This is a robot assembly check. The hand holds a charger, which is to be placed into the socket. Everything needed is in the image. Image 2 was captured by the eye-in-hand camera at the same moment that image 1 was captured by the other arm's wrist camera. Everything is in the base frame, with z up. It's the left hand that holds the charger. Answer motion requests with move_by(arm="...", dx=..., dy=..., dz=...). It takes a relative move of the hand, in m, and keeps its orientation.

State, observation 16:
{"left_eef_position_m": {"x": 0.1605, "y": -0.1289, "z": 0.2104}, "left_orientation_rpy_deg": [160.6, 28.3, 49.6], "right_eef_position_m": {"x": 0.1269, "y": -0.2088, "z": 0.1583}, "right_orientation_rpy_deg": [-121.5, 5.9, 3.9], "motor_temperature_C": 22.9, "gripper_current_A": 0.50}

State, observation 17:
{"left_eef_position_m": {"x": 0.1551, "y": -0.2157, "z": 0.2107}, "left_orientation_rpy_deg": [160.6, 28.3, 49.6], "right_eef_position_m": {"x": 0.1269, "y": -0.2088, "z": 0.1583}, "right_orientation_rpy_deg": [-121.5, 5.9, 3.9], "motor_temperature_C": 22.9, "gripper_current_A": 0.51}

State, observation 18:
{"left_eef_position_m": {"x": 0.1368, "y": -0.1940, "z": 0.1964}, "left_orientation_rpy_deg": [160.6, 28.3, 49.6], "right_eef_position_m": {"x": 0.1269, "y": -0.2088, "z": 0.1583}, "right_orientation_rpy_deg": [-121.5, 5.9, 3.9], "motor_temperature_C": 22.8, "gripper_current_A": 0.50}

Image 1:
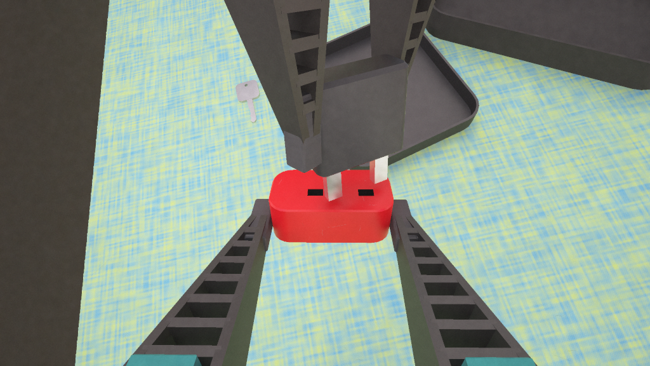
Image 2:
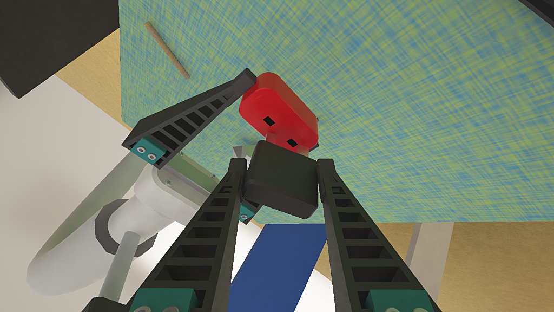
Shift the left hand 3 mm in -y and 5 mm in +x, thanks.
move_by(arm="left", dx=0.0050, dy=-0.0030, dz=0.0000)
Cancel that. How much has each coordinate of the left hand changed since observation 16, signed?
{"x": -0.0237, "y": -0.0651, "z": -0.0140}
